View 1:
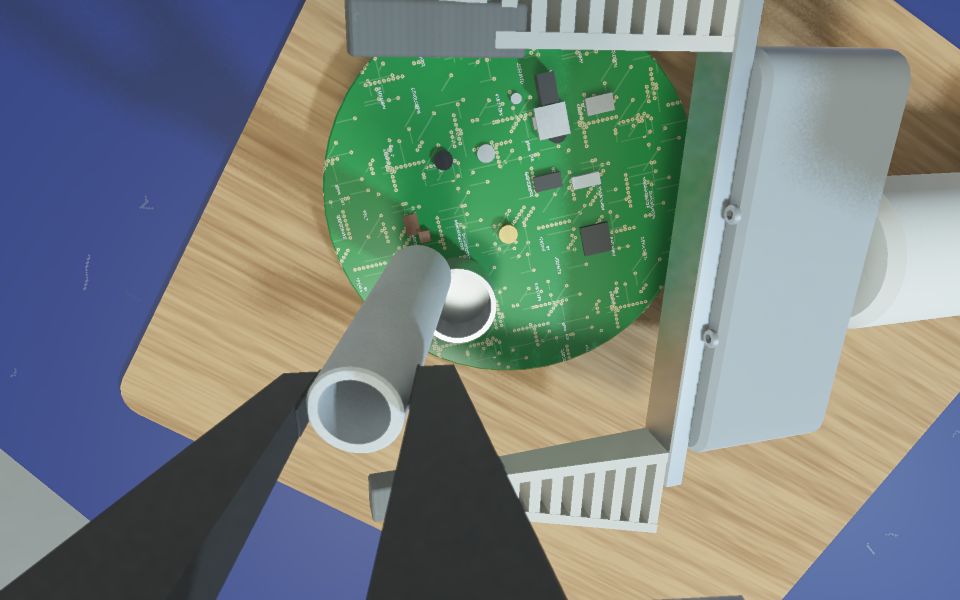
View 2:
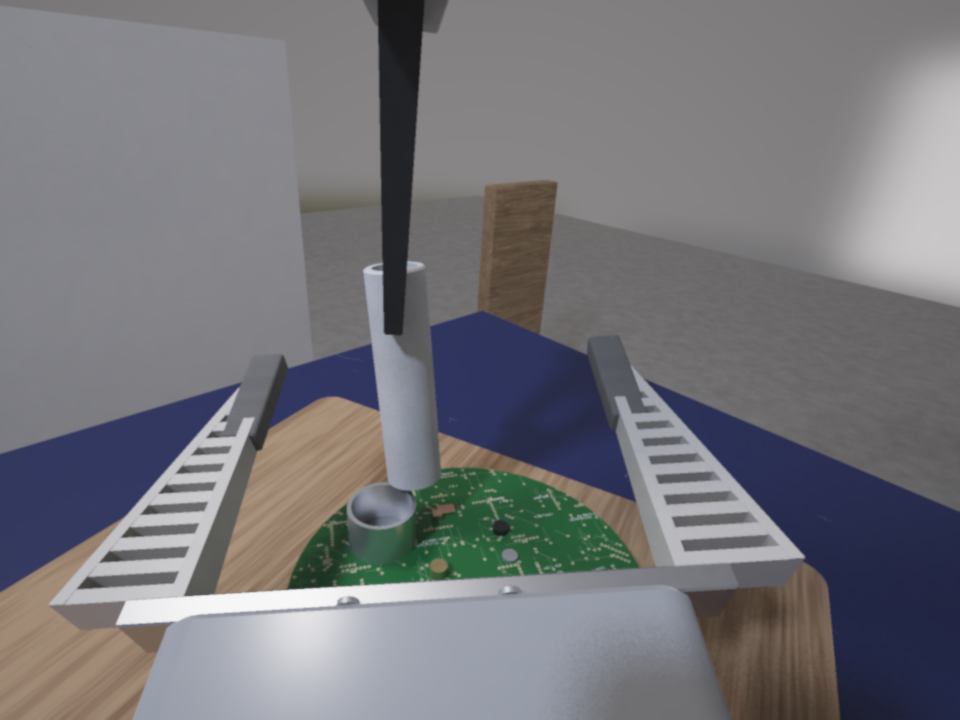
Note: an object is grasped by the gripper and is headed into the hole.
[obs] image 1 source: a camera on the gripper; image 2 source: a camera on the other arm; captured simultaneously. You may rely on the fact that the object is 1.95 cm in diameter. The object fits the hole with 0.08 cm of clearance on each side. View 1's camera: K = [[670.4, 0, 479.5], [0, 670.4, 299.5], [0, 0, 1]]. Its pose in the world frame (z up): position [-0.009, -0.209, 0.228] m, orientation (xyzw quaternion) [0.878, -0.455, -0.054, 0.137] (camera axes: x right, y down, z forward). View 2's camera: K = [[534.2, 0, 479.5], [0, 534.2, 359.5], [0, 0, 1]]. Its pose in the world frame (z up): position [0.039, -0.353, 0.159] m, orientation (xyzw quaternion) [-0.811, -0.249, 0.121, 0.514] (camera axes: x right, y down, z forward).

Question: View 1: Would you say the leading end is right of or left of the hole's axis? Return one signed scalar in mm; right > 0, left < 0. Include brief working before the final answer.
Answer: Leading end at [419, 276], hole at [457, 306]
Gap along the axis ≈ 3.8 mm
Pushed straight in, it lands at [419, 273]
Its miss has a component of 41.2 px left
Scale that way ≈ 3.26 px/mm
Offset = 41.2 / 3.26 = 12.6 mm
Final answer: -12.6

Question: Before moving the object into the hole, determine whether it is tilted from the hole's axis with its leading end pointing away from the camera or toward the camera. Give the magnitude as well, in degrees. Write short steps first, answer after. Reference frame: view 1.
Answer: Leading end at [419, 276]
50 mm back along its center line: [383, 351]
If it were straight, that would be at [406, 332]
The difference has a component of 21.8 px away from the camera
At about 4.08 px/mm, that's 21.8 / 4.08 = 5.3 mm
Its tail end leans asin(5.3 / 50) = 6° that way, so its leading end points toward the camera
Final answer: 6 deg toward

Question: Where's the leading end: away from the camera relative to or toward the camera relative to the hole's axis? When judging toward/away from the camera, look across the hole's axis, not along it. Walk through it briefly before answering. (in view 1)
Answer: View 1: leading end at [419, 276], hole at [457, 306]
View 2: leading end at [414, 475], hole at [382, 504]
Let g be the gap along the axis, d the offset away from view 1's camera, and s the offset to the right in view 1
s ≈ -12.7 mm
In view 1 it looks -9.0 mm out along the axis: 0.3 g + 0.95 d + 0.1 s = -9.0
In view 2 it looks 9.5 mm out along the axis: 0.75 g + 0.16 d - 0.64 s = 9.5
Solving: g = 3.8 mm, d = -9.3 mm
Final answer: Toward

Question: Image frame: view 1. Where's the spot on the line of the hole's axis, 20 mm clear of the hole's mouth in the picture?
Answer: [457, 327]

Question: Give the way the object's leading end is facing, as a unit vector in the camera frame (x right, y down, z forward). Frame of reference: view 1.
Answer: [0.08, -0.38, 0.92]

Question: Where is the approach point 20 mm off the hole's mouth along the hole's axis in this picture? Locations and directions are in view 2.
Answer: [380, 457]

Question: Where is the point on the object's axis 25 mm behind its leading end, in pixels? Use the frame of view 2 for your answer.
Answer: [408, 413]

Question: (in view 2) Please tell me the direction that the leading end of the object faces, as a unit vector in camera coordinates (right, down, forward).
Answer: [0.04, 0.94, 0.35]

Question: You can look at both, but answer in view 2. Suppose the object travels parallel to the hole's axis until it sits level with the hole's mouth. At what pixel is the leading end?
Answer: [414, 483]

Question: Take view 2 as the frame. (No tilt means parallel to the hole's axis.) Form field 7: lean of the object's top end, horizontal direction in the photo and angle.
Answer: Left, 5°

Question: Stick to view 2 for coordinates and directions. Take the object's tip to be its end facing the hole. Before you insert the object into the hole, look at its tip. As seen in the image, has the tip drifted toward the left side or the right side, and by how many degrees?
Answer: The right side, 5 degrees
